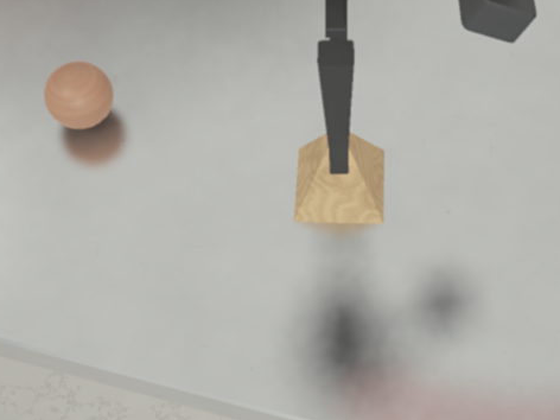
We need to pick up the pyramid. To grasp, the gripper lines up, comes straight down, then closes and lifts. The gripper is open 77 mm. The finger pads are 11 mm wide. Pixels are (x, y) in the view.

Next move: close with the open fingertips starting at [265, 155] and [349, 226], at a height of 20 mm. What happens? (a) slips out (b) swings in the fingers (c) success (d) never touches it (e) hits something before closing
a
